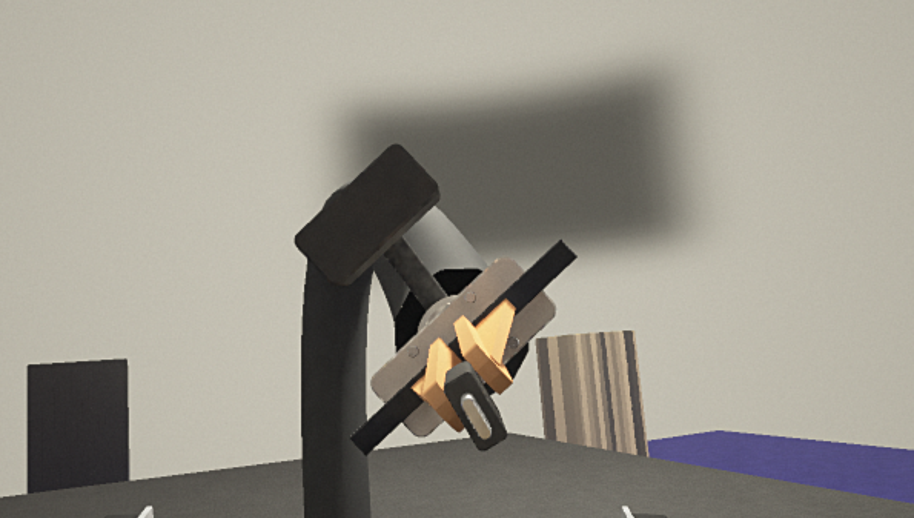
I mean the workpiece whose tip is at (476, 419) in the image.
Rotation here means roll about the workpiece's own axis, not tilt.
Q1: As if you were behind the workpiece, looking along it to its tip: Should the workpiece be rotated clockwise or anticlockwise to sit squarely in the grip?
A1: clockwise
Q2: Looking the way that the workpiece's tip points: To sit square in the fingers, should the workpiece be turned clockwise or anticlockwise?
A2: clockwise
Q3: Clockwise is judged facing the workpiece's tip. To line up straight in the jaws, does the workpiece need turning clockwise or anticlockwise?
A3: anticlockwise
